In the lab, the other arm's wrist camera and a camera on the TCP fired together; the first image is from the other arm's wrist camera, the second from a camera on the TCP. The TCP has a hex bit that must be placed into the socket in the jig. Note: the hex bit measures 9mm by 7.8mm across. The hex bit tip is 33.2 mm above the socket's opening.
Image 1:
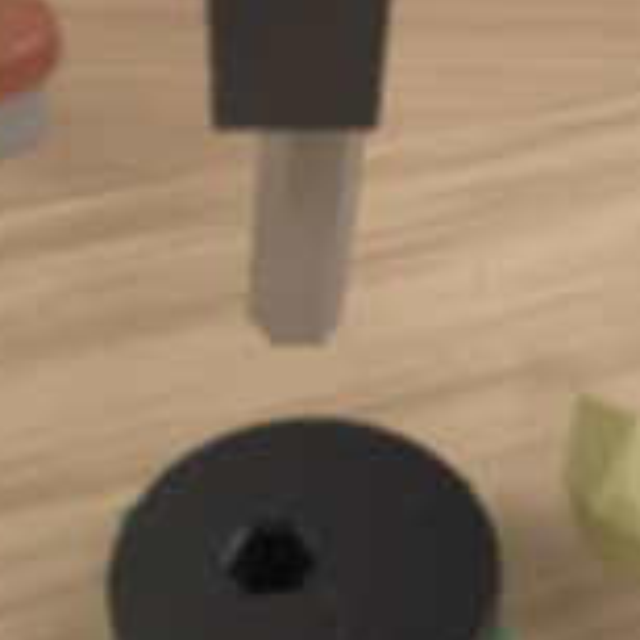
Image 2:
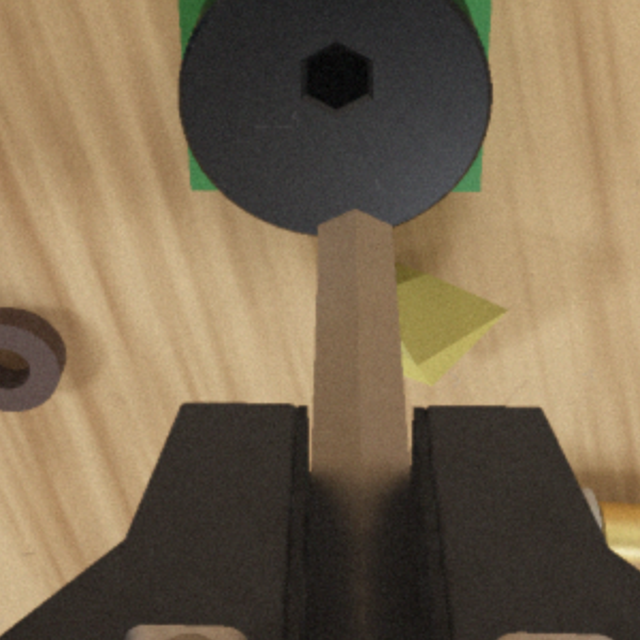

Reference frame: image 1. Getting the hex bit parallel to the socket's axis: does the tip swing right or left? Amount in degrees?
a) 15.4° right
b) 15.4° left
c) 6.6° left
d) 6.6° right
d
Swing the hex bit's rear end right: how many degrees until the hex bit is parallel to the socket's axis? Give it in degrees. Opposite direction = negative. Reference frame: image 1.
-6.6
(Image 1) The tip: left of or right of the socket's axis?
Right
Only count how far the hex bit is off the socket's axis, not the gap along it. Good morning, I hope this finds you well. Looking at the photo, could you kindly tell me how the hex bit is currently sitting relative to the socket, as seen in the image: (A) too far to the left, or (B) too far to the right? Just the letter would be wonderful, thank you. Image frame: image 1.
B
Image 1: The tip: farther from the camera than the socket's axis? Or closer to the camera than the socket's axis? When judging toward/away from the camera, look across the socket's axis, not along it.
Farther
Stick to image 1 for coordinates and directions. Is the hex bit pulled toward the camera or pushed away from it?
pushed
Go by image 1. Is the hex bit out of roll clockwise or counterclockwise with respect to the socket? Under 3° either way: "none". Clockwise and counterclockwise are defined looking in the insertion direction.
none
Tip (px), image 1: (294, 322)
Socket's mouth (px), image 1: (271, 556)
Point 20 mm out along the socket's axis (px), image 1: (260, 435)
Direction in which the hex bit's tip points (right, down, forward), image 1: [-0.14, 0.74, 0.66]
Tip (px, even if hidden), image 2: (354, 238)
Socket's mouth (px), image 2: (336, 80)
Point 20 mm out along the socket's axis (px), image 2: (337, 148)
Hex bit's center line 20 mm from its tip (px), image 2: (358, 386)
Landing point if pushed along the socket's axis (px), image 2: (350, 106)
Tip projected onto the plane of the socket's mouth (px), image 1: (306, 539)
